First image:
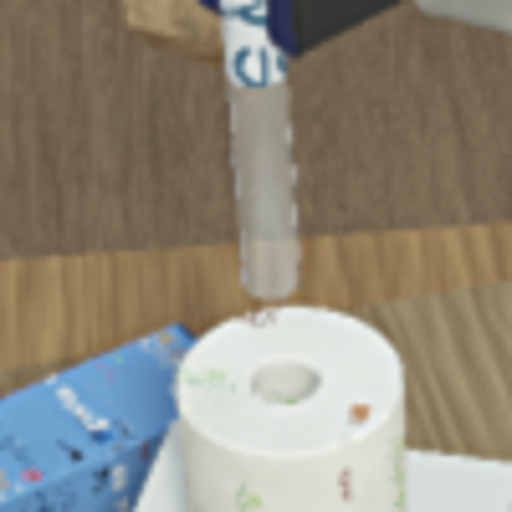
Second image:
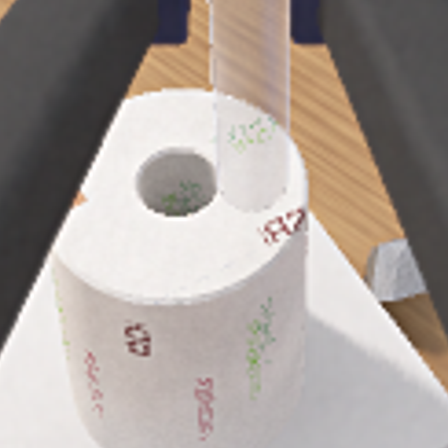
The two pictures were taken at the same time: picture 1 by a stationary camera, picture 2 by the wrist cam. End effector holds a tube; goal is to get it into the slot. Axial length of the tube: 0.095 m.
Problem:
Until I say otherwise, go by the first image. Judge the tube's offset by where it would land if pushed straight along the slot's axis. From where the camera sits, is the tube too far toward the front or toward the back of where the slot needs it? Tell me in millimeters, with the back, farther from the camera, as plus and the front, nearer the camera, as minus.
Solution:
+14.4 mm
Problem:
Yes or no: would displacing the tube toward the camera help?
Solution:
Yes
